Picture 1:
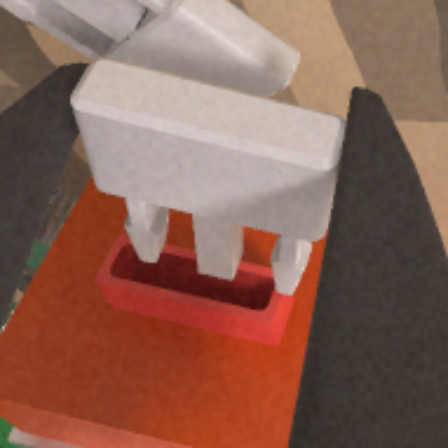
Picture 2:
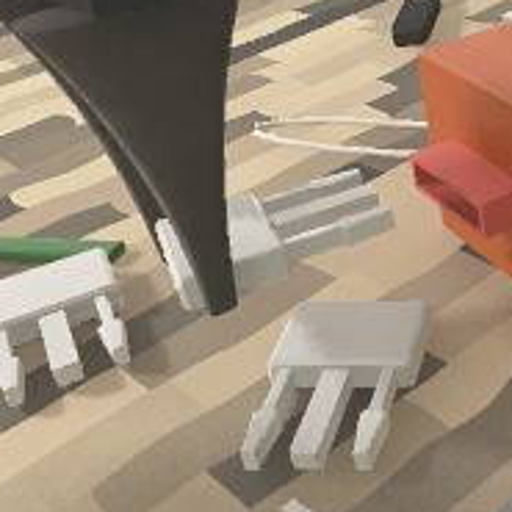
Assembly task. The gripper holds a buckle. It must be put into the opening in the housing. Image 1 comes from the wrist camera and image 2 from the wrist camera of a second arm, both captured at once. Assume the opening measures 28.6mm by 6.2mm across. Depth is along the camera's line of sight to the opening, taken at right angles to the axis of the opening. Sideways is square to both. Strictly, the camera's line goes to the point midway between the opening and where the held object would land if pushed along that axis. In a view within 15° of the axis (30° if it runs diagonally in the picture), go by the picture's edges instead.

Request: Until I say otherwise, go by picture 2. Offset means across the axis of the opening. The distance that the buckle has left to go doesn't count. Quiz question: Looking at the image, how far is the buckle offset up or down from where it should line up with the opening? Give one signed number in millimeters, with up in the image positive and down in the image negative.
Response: +5.6 mm
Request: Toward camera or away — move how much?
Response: 5.8 mm toward the camera.
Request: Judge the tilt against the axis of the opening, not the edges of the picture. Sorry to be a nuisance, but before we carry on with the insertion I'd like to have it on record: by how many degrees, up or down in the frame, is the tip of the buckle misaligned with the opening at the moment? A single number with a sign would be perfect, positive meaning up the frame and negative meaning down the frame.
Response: -3.5°
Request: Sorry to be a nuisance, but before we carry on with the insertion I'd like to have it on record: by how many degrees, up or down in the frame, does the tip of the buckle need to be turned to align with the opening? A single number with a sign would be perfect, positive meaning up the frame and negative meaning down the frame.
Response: +3.5°
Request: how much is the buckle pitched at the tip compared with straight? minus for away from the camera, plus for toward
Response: +6.7°
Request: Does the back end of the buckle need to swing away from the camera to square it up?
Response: No
